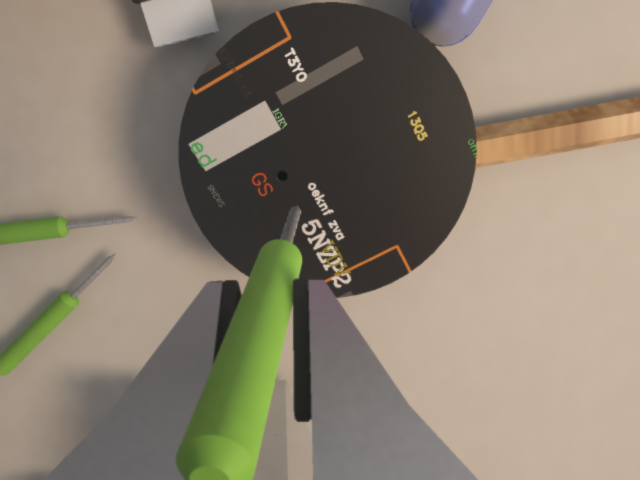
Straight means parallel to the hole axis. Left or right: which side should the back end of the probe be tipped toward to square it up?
Right
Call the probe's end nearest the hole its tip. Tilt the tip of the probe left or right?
Left
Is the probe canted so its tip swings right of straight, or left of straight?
Right
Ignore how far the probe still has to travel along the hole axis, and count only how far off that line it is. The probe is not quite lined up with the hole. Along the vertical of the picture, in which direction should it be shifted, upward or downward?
Downward
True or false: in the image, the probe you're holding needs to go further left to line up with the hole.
True
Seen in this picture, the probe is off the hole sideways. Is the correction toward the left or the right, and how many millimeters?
Toward the left, 5 mm
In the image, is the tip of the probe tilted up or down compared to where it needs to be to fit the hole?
up
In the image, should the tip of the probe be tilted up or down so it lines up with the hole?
down
